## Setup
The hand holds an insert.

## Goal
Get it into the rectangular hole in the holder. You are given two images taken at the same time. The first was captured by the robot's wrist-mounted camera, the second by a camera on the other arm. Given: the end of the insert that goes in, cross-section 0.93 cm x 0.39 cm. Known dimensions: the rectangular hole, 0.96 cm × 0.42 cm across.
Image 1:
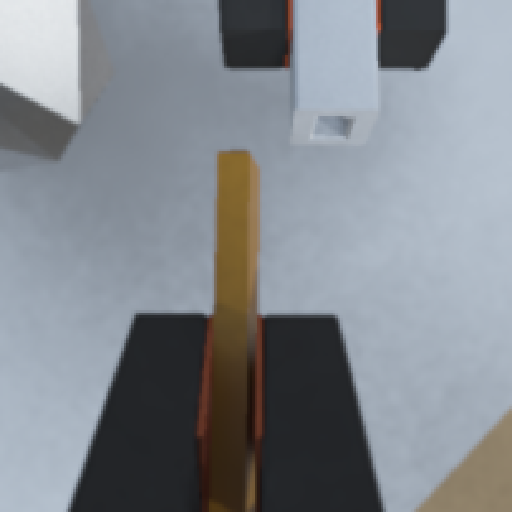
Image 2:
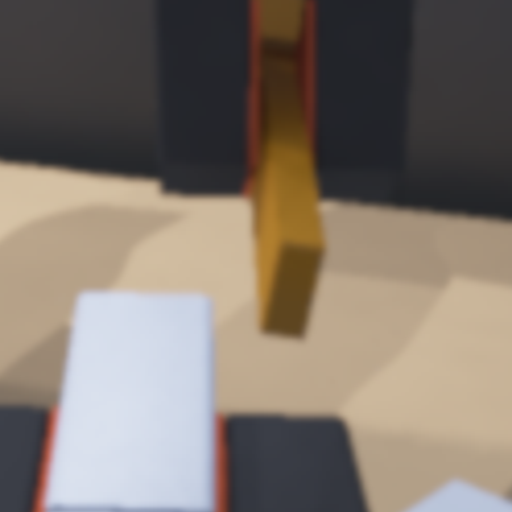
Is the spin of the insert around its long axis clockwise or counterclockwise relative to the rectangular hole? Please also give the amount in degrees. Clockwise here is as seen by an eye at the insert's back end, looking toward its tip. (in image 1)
counterclockwise, 7 degrees
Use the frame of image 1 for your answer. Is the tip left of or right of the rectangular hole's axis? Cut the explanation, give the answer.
left
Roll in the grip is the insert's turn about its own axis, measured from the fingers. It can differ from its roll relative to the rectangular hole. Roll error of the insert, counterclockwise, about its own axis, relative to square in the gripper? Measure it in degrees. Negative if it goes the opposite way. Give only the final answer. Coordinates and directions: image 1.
7
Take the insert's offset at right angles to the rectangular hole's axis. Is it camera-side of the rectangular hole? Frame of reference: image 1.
Yes.
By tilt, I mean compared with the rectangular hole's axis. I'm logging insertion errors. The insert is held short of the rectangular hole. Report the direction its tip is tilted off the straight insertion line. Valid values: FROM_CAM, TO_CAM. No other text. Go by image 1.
TO_CAM
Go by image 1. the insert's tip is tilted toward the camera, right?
yes
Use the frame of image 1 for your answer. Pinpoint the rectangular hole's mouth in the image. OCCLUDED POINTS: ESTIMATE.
(331, 128)
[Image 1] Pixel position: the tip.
(239, 158)
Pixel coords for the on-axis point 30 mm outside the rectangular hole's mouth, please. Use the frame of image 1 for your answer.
(336, 367)
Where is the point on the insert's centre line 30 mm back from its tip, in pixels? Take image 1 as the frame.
(235, 415)
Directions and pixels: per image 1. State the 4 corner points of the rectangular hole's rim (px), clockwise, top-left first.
(318, 117), (351, 117), (344, 139), (313, 139)
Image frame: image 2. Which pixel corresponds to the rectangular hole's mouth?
(144, 376)
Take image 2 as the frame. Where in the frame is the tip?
(292, 293)
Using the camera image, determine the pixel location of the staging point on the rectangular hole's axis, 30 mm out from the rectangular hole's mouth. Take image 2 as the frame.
(157, 192)
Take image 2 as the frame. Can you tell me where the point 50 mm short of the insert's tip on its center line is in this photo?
(266, 65)
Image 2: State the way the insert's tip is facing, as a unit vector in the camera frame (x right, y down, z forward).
[-0.02, 0.41, -0.91]
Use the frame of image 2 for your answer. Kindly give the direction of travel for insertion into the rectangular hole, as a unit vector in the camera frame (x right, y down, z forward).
[-0.02, 0.44, -0.90]
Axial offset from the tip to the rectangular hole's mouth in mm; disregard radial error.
5.4 mm
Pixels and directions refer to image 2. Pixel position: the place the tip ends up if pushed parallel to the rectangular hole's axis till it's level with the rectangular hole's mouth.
(296, 333)
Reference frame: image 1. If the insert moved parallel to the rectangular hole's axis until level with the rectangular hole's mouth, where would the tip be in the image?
(240, 117)
